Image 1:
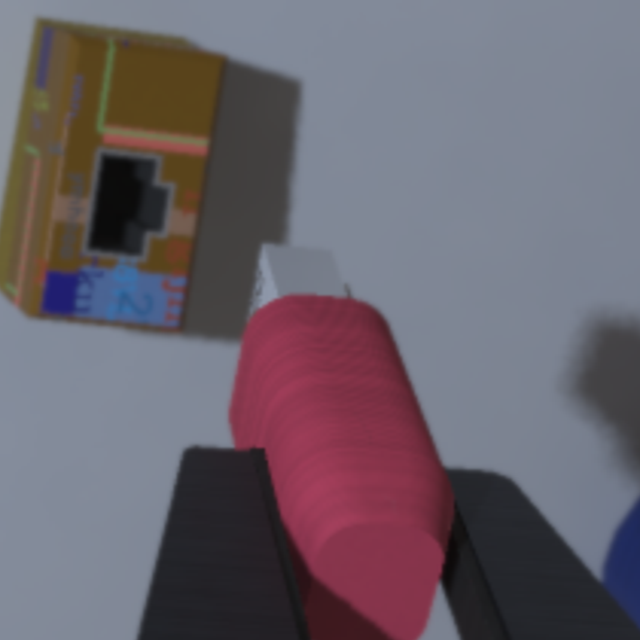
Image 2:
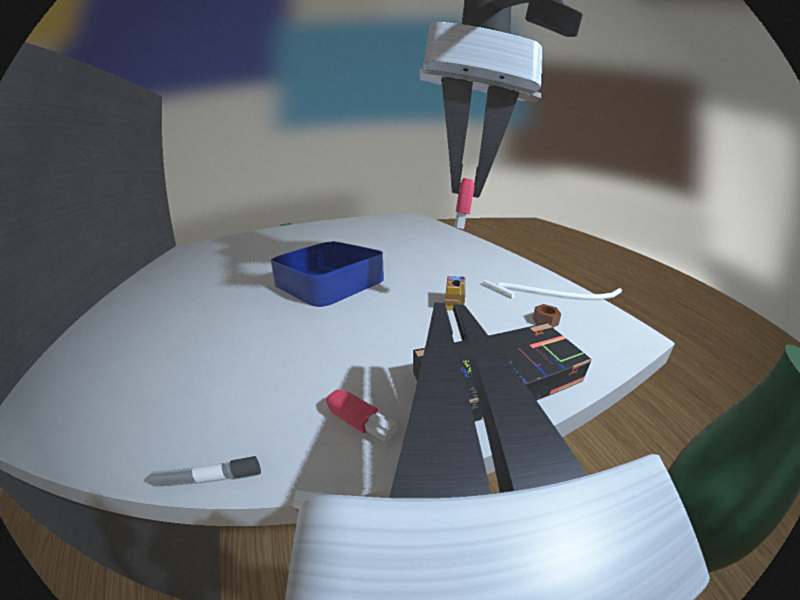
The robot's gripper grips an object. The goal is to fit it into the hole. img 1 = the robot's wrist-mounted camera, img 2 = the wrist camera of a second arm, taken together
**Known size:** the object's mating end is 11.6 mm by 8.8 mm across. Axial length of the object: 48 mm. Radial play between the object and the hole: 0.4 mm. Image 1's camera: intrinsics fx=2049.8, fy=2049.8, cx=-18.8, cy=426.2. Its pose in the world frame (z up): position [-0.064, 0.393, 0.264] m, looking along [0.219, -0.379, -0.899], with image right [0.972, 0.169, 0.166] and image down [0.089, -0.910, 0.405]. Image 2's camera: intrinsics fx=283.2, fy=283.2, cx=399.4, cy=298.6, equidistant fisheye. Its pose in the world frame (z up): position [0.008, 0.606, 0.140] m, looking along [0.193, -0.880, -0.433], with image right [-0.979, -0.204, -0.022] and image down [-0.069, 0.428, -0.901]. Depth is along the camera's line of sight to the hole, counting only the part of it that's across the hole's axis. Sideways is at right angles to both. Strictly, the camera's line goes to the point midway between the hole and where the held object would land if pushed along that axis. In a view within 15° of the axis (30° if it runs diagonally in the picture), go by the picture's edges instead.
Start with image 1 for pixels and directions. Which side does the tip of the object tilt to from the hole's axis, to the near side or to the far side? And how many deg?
far side, 1°
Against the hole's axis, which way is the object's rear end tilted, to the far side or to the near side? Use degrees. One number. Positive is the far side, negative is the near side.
-1
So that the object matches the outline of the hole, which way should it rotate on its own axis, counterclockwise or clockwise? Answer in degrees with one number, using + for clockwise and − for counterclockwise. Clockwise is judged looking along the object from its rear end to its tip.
4
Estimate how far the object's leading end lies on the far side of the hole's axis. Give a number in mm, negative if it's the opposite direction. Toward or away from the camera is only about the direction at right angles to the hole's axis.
-0.2
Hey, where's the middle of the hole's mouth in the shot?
[121, 205]
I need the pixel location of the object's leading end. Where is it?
[285, 299]
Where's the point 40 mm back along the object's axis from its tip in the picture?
[354, 529]
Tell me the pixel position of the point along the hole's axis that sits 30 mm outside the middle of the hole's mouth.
[190, 243]
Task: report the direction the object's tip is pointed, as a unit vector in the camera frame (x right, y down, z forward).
[-0.01, -0.51, 0.86]
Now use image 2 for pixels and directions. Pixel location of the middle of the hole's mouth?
[456, 283]
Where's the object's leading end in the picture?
[459, 228]
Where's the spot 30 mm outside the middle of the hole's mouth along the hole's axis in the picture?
[458, 258]
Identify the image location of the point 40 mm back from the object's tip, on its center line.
[466, 187]
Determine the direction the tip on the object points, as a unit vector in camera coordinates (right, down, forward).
[-0.14, 0.93, 0.33]
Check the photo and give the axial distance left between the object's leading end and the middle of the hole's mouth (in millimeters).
62.8 mm
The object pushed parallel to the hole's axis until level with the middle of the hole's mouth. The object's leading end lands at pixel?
[457, 283]
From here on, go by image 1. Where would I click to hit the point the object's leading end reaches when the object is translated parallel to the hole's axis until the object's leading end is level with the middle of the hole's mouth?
[119, 205]
